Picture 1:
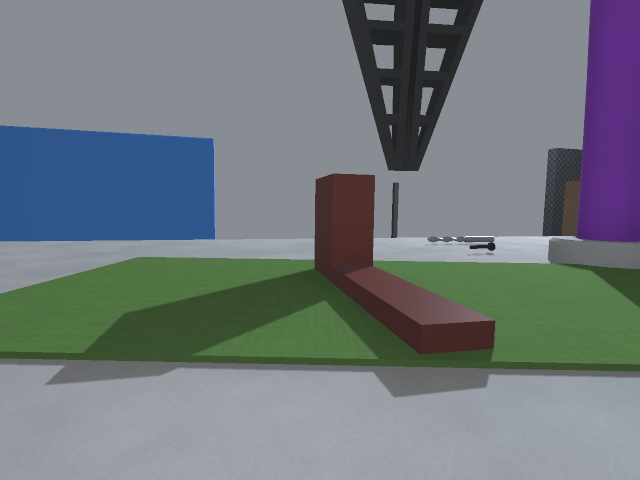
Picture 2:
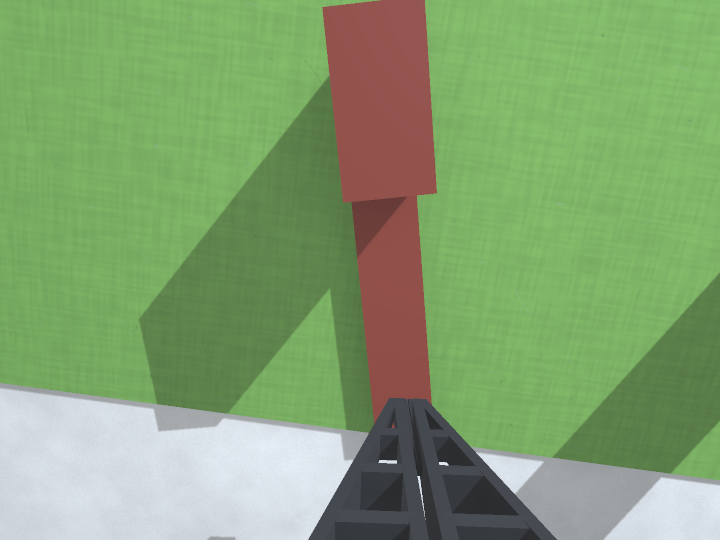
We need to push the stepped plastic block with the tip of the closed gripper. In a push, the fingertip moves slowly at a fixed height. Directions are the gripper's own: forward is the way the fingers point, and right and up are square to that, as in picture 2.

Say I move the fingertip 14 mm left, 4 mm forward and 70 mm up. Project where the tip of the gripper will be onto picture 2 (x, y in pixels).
(371, 183)

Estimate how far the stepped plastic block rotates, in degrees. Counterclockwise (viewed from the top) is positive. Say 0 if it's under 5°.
0
